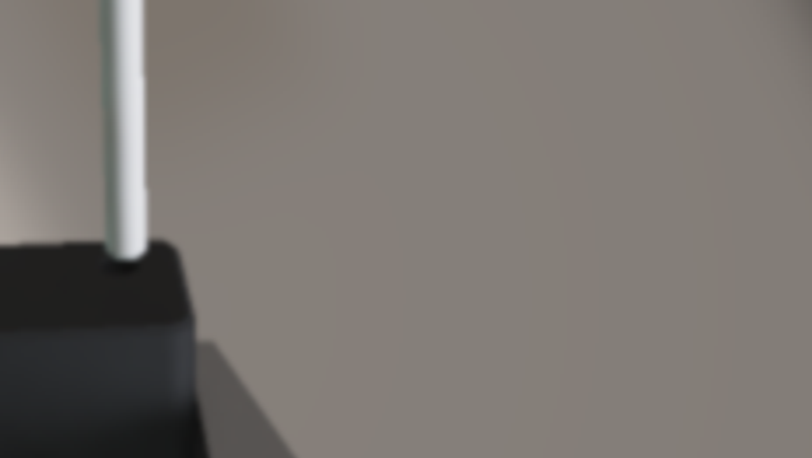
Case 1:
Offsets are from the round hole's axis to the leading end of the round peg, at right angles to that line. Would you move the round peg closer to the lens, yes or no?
No

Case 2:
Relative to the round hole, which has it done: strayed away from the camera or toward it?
toward

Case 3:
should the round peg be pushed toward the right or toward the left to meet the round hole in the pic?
toward the left
